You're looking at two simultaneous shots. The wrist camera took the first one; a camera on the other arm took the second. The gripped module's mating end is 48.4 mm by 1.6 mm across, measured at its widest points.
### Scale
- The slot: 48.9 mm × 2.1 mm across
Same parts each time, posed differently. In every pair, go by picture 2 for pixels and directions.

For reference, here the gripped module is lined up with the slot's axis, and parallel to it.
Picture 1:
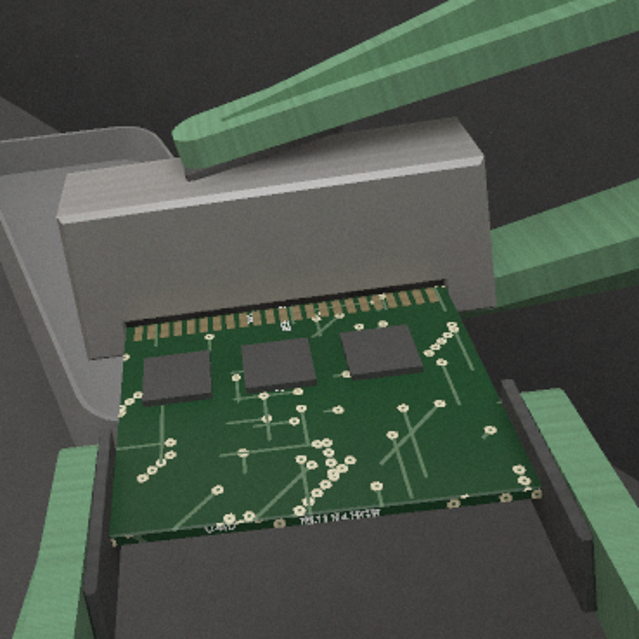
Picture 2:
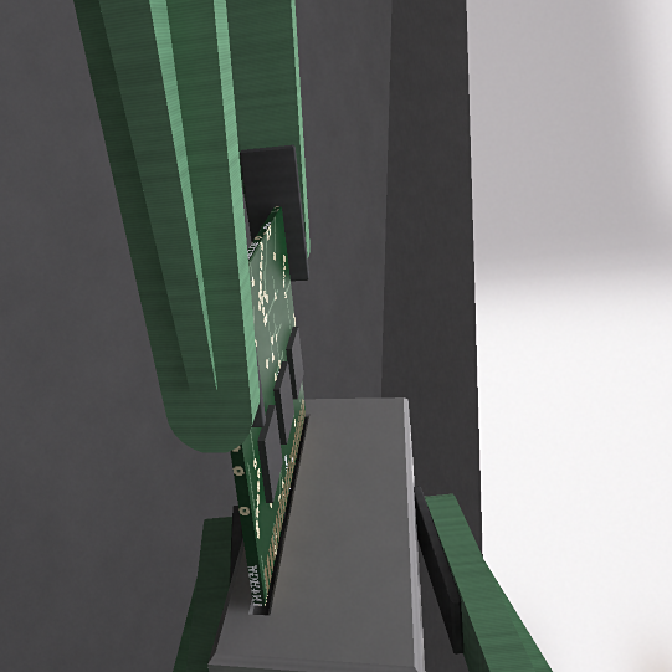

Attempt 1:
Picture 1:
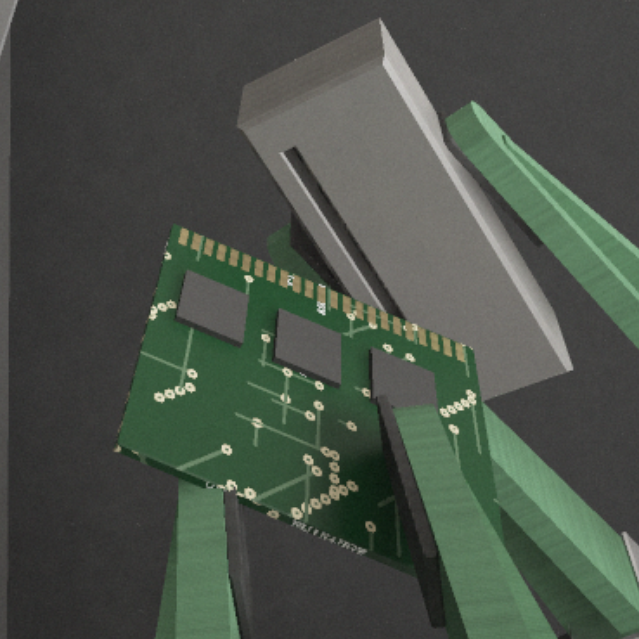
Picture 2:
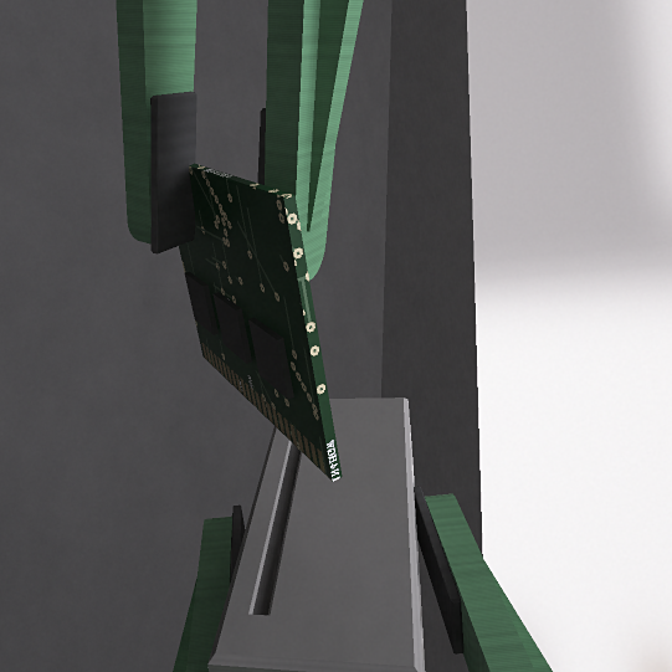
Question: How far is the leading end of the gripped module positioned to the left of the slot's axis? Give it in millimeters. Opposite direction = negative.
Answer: 2.2
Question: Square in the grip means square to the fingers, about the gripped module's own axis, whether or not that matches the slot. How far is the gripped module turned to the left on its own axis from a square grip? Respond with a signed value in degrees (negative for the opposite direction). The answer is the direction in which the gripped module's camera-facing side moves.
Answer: 30
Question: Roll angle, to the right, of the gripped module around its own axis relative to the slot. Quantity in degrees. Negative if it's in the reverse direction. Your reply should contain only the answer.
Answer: 36
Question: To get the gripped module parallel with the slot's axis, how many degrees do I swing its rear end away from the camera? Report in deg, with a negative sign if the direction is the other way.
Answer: 2
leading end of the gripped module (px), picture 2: (260, 407)
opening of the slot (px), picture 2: (285, 494)
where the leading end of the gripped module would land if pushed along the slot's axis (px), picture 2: (268, 467)
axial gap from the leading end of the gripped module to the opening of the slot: 11.6 mm
